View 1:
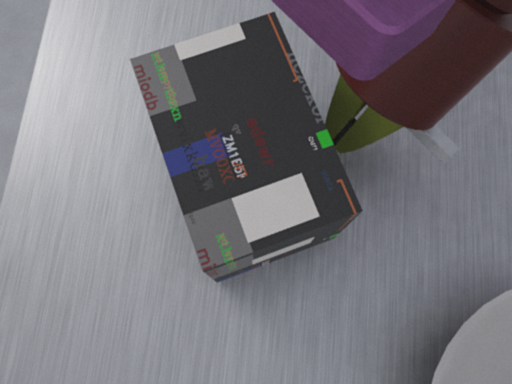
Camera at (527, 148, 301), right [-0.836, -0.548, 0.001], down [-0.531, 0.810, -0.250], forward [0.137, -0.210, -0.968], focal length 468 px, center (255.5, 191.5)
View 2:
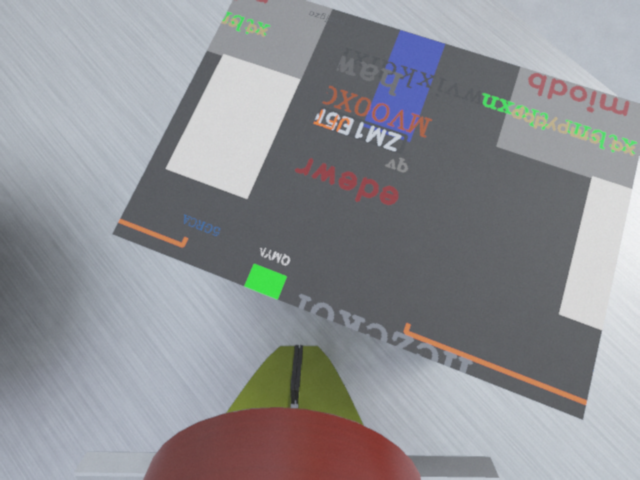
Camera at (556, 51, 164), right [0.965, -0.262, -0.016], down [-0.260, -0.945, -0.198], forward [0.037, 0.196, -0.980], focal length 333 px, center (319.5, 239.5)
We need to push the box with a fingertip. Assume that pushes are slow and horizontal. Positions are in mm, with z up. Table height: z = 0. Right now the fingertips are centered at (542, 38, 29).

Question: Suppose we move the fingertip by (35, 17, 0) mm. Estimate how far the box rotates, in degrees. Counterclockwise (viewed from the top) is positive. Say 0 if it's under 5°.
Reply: 17

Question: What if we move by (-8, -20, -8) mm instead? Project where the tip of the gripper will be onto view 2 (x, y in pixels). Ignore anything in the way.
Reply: (295, 404)

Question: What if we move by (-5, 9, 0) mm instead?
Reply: (281, 331)
